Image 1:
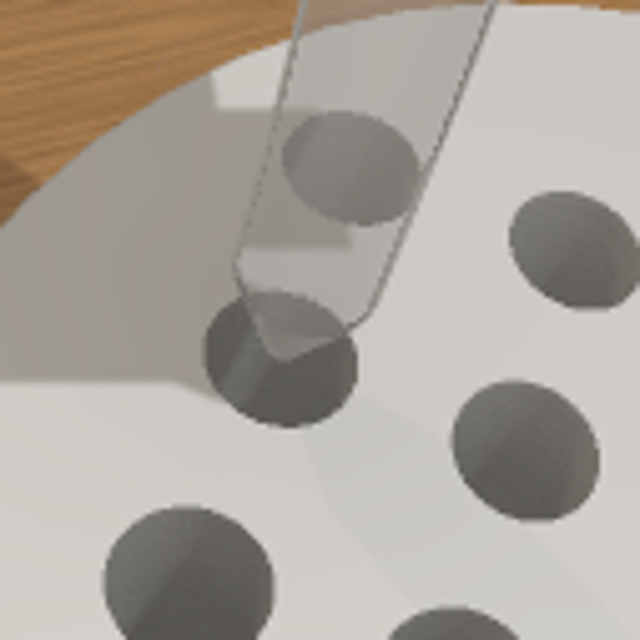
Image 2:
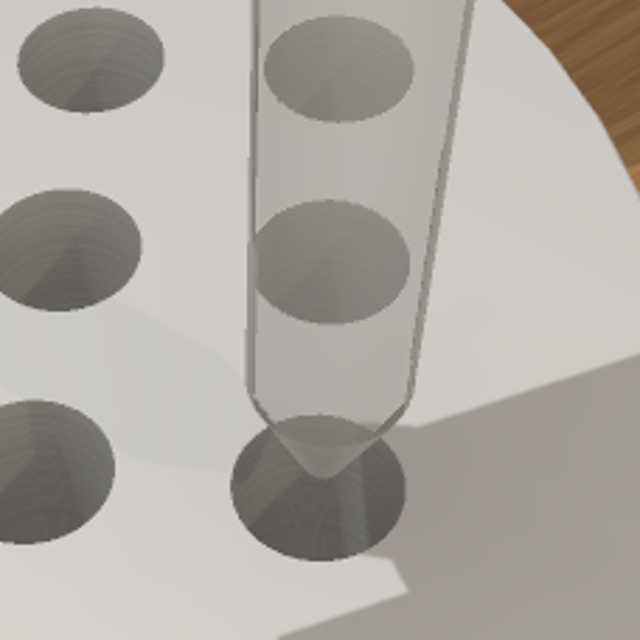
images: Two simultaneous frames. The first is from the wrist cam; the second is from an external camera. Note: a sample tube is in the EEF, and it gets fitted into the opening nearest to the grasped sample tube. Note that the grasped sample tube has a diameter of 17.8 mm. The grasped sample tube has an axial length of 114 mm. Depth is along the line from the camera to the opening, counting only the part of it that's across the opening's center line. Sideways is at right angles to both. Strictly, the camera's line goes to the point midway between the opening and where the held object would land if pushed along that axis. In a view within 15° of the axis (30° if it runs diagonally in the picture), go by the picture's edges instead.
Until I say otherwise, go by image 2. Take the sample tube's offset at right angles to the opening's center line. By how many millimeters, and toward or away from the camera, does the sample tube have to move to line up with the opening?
0.7 mm toward the camera.
